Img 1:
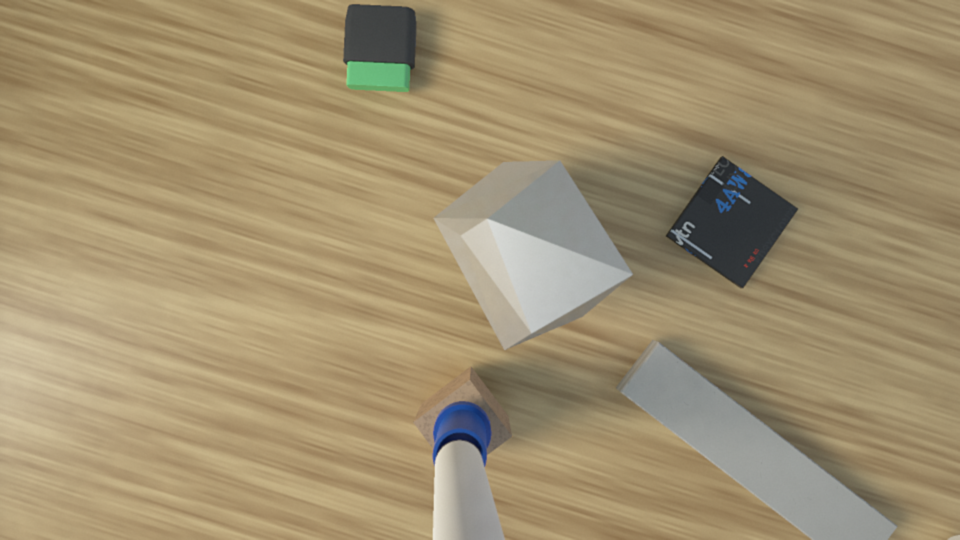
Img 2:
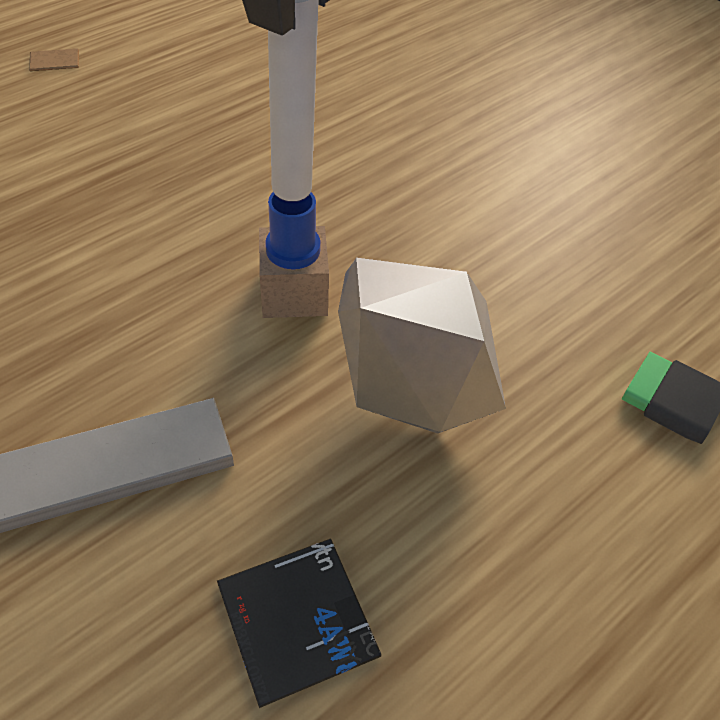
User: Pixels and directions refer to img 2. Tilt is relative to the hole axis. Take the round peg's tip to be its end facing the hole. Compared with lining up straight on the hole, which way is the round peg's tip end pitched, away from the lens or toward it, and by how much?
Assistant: Away from the lens, 7°

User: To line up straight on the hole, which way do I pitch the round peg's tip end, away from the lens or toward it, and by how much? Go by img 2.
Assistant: Toward the lens, 7°
